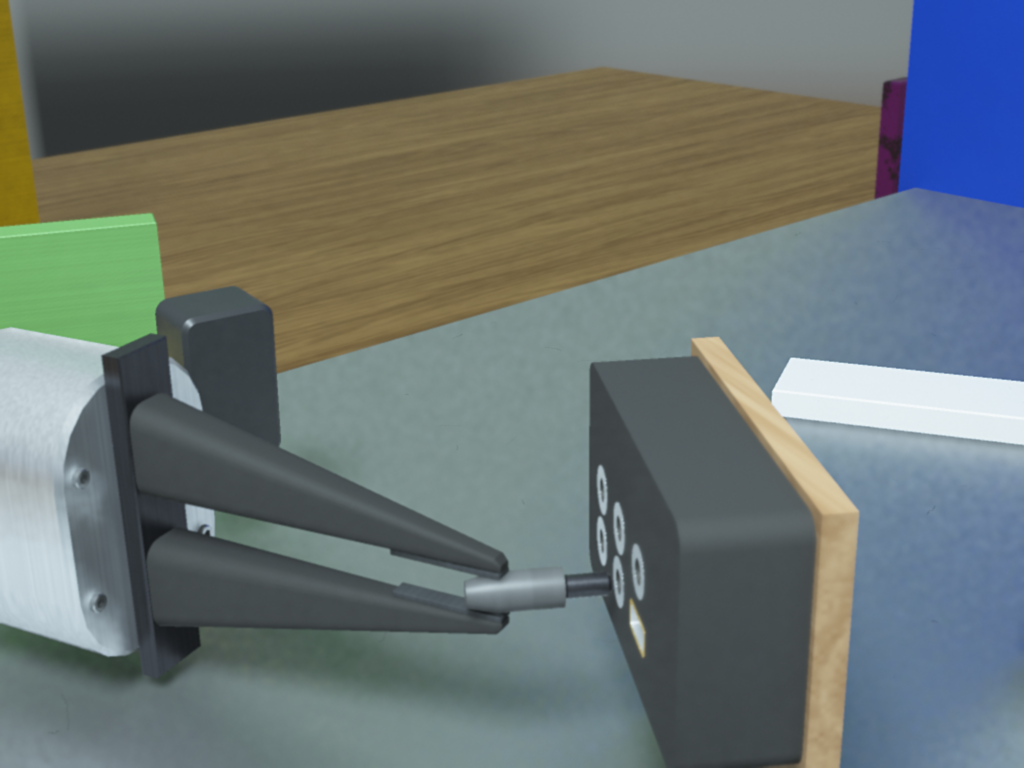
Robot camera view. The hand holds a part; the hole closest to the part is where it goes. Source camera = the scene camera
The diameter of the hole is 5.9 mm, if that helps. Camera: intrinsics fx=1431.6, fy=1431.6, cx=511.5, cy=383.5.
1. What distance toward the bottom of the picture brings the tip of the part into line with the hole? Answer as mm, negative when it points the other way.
0
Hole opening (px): (618, 581)
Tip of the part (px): (610, 583)
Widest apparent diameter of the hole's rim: 26 px
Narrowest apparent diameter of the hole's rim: 5 px
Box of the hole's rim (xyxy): [616, 568, 621, 594]
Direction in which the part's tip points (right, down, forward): [0.99, -0.06, 0.11]
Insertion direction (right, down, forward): [0.99, -0.06, 0.11]
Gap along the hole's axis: 2 mm
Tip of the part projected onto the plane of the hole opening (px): (618, 582)
